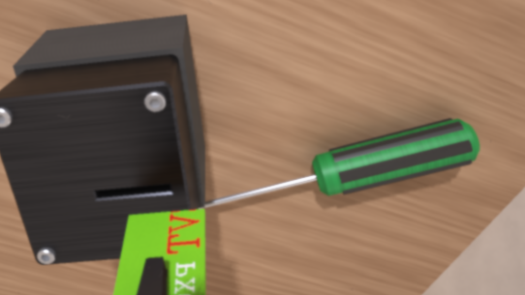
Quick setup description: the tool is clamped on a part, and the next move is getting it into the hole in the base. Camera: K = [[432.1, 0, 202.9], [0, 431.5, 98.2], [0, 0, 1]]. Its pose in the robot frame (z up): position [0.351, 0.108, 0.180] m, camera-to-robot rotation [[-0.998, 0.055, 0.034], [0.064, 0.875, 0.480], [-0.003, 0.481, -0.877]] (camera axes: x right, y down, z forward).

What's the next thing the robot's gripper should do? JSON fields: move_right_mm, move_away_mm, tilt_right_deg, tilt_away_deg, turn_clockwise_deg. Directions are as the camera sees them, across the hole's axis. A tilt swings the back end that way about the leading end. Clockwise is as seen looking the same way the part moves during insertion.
{"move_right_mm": -12.2, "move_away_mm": -0.5, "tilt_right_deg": -3, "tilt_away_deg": -8, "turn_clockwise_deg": 0}
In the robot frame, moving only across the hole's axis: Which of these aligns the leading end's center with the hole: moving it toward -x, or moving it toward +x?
+x
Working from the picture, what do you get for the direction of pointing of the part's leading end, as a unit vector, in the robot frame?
[0.00, -0.04, -1.00]
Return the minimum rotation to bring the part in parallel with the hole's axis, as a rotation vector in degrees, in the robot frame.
[9, 0, 0]
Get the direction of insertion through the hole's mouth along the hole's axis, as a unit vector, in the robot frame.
[-0.01, 0.11, -0.99]
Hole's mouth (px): [132, 192]
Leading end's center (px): [167, 213]
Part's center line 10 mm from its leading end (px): [164, 239]
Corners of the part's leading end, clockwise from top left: [129, 214], [204, 208], [205, 213], [130, 219]
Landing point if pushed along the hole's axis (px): [169, 200]
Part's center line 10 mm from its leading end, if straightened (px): [163, 235]
